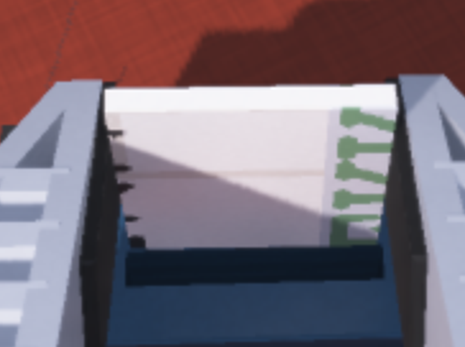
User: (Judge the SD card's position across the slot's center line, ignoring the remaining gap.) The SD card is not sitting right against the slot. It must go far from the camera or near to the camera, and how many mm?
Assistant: Near to the camera, by 1.8 mm.
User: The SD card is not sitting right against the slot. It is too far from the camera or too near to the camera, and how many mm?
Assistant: Too far from the camera, by 1.8 mm.
